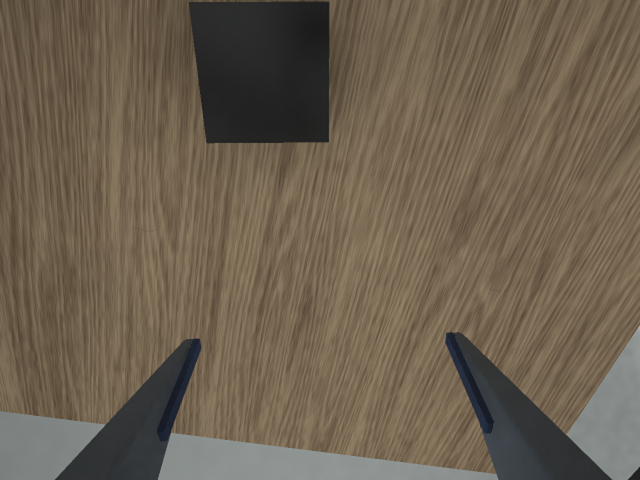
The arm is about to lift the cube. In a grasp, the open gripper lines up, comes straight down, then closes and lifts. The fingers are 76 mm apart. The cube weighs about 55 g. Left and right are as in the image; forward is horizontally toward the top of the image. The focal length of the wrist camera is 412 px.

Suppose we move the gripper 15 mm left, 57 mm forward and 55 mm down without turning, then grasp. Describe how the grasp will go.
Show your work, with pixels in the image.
Open fingertips: [177, 124] and [382, 118]
Their height above the table: 15 mm
Way in: clear.
The fingers overlap it by 24 mm from their tips.
Width at the pads: 38 mm
Once gripped, the pads press on it head-on.
Weight: about 55 g
Center of mass: [270, 72], 17 mm horizontally from the middle of where it's gripped
The pads can hold that.
Answer: It's held firmly, and lifts cleanly.

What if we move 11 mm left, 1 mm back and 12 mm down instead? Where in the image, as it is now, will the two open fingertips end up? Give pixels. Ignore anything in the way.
[178, 321] and [402, 316]

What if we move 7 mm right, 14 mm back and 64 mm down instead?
[254, 275] and [417, 271]

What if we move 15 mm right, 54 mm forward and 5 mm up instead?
[229, 178] and [543, 170]

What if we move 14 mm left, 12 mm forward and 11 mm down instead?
[159, 291] and [396, 285]
